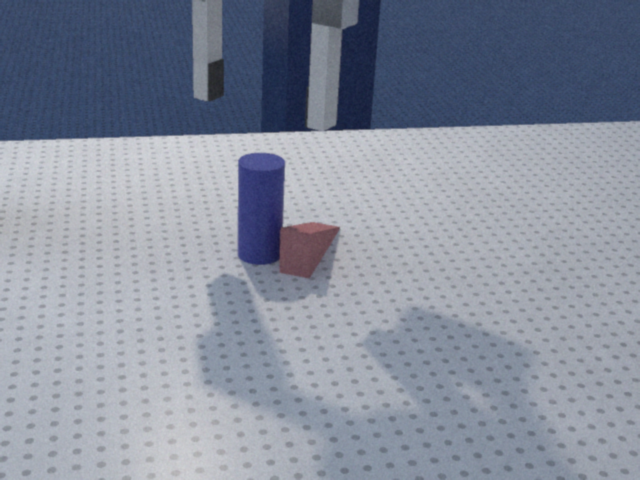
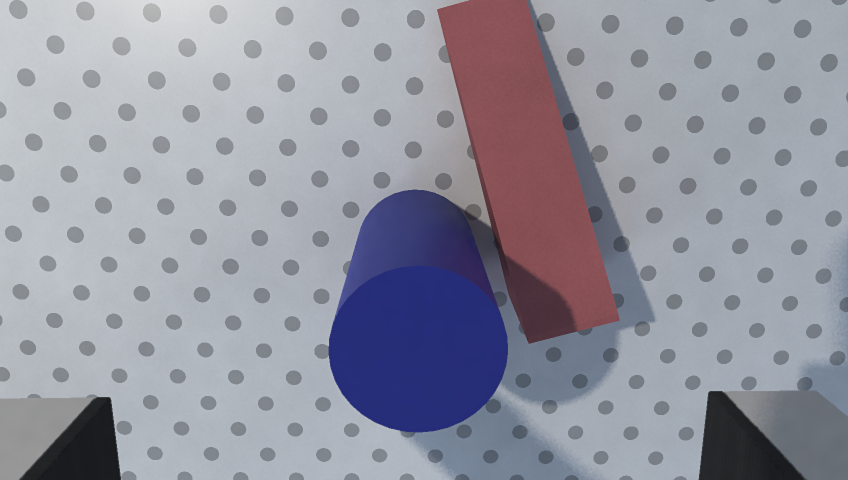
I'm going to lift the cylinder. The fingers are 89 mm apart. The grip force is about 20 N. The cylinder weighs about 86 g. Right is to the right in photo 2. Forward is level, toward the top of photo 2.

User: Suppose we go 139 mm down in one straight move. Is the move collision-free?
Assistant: No
